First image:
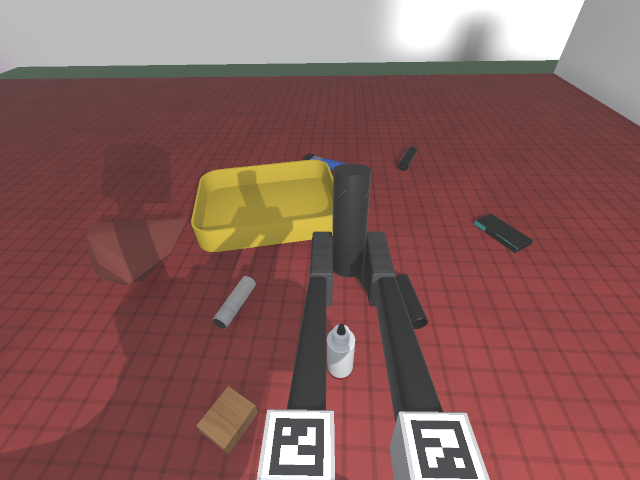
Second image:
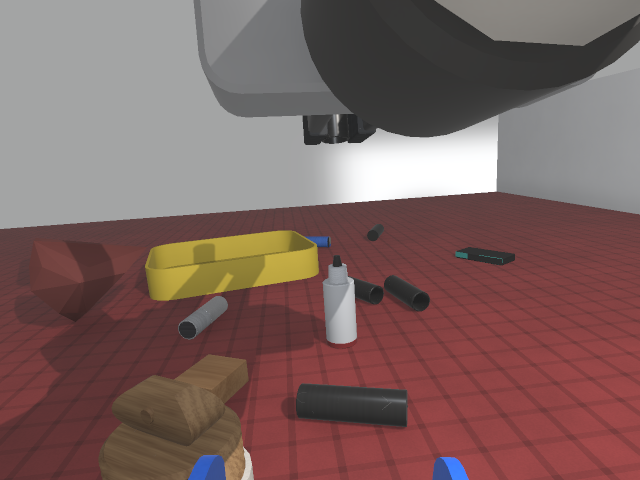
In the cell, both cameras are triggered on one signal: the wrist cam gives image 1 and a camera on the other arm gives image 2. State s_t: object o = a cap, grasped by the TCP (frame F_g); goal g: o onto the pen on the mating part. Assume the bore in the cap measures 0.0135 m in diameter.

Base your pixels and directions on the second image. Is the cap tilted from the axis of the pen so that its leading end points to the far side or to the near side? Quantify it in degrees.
12° to the near side
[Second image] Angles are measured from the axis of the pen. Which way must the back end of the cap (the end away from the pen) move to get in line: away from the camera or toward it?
Toward it
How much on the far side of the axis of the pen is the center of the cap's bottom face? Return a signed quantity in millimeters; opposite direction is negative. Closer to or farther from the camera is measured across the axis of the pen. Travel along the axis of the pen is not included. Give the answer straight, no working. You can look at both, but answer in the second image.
-11
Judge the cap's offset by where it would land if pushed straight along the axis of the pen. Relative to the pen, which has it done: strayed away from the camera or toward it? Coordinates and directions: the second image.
toward
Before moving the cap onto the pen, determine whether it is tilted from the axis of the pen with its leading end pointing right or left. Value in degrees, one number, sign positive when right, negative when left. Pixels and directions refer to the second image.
1
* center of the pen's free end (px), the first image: (341, 326)
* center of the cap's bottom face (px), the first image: (347, 268)
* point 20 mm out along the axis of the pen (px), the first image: (342, 307)
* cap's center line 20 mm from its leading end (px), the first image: (349, 231)
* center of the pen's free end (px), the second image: (336, 255)
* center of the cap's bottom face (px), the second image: (335, 140)
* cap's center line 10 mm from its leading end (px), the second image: (334, 122)
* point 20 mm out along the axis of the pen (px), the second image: (334, 223)
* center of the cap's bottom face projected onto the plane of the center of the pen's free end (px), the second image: (342, 259)
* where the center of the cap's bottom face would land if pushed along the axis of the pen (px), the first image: (344, 341)
